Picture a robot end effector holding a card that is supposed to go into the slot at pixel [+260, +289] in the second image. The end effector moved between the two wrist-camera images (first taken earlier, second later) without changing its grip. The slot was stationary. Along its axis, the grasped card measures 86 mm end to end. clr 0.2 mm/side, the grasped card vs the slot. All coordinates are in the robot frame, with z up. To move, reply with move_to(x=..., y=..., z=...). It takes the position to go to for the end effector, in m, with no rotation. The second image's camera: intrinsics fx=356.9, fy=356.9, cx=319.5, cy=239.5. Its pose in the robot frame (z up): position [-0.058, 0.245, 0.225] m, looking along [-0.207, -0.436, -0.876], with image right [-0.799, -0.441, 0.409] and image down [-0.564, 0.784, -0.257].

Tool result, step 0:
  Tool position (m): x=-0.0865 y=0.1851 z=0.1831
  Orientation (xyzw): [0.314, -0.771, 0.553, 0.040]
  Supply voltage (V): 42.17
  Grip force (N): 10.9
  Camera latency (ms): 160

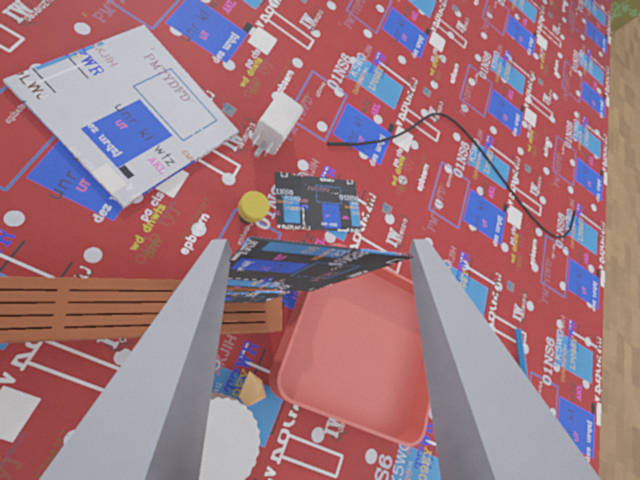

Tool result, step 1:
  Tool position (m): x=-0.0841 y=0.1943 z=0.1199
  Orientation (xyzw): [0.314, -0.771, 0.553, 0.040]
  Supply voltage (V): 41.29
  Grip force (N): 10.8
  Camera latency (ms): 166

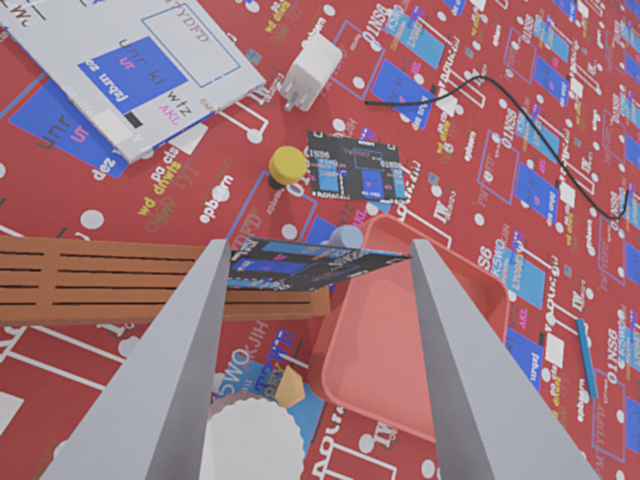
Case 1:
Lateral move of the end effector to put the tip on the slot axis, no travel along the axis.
move_to(x=-0.0842, y=0.1943, z=0.1199)
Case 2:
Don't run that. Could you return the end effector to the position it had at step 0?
move_to(x=-0.0865, y=0.1851, z=0.1831)
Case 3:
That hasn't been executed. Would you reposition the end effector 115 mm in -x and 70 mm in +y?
move_to(x=-0.1991, y=0.2643, z=0.1199)
